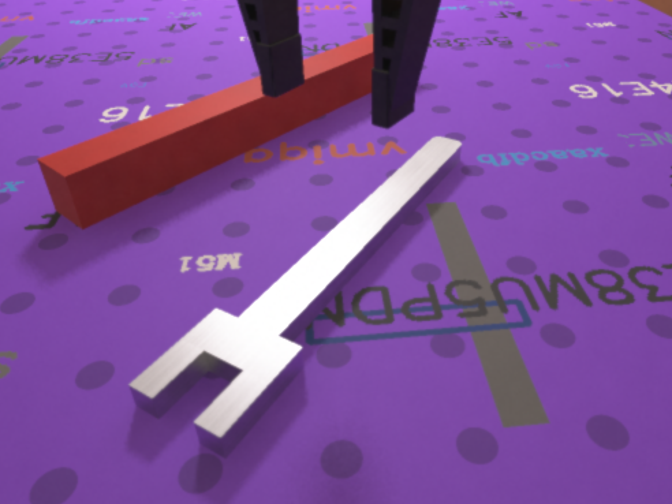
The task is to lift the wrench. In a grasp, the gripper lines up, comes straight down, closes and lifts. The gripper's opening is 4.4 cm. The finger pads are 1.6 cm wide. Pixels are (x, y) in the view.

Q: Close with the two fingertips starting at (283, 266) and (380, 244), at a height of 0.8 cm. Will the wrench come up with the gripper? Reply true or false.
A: false
